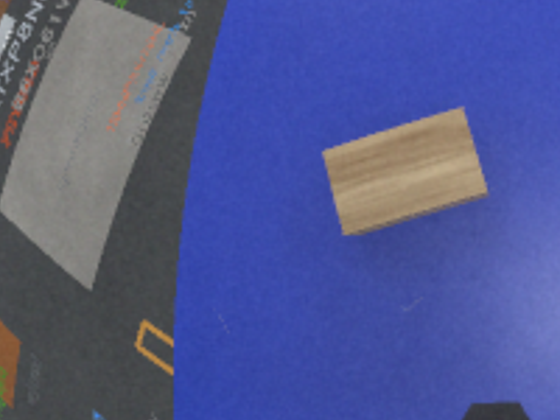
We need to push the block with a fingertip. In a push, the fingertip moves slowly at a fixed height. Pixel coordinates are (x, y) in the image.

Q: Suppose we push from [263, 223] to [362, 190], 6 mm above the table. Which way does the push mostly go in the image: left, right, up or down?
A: right

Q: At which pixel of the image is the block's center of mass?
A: [407, 174]

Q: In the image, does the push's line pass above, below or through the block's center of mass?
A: Through it

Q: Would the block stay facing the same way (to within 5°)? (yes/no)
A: yes
